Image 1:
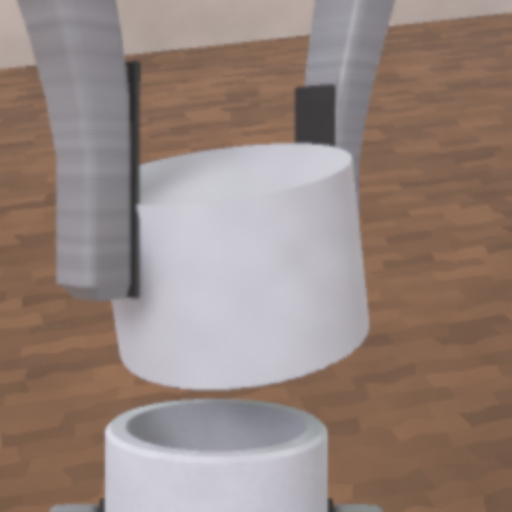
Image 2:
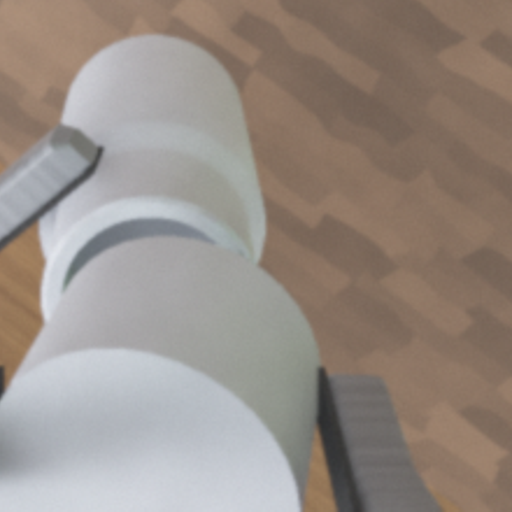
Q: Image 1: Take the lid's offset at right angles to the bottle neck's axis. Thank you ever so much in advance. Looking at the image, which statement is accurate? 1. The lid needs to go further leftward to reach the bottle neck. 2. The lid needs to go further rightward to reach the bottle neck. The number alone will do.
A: 1

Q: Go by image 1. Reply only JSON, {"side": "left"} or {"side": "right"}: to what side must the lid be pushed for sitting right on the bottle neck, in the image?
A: {"side": "left"}

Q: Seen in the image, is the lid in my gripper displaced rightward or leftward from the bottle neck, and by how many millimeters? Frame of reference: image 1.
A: Rightward, 4 mm

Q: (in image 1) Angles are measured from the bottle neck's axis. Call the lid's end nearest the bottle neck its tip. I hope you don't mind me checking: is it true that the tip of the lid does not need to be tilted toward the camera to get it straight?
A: No

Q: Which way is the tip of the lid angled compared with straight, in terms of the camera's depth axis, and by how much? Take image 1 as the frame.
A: Away from the camera, 11.9°

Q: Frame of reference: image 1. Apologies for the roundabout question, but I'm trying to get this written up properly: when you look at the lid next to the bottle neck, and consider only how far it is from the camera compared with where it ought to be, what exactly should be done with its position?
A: Move it closer to the camera

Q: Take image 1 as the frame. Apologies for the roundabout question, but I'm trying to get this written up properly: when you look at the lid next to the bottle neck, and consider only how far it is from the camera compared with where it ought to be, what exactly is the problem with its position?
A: It's too far from the camera

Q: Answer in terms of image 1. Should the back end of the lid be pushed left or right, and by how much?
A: Right, 7.3°

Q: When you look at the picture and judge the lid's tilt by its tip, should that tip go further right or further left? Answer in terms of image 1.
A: The tip should go further left.

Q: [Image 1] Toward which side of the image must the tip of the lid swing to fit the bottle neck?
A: Left
